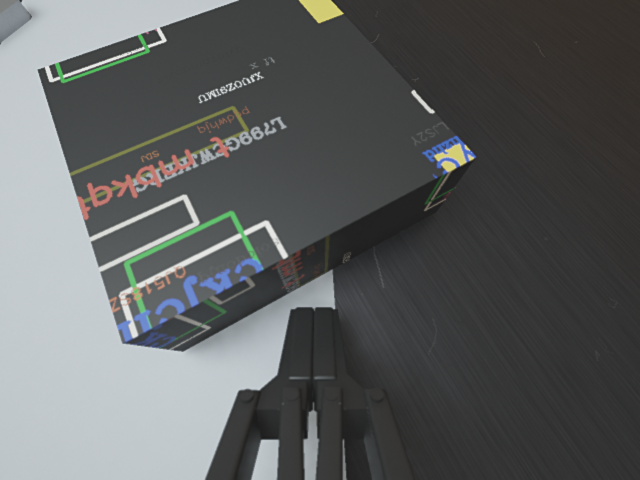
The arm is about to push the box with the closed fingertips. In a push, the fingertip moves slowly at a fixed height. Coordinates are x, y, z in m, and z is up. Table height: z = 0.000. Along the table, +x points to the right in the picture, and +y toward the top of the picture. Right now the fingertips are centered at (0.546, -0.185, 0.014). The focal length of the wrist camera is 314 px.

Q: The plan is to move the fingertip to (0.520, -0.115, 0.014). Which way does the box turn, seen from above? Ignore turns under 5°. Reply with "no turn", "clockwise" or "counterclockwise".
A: no turn

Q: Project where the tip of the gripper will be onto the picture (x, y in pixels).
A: (270, 195)

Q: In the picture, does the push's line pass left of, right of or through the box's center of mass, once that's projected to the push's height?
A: Through it

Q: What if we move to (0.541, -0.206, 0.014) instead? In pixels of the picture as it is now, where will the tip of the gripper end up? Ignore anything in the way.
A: (305, 369)

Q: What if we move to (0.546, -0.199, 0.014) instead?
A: (314, 352)

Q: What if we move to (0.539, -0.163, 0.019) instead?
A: (300, 274)
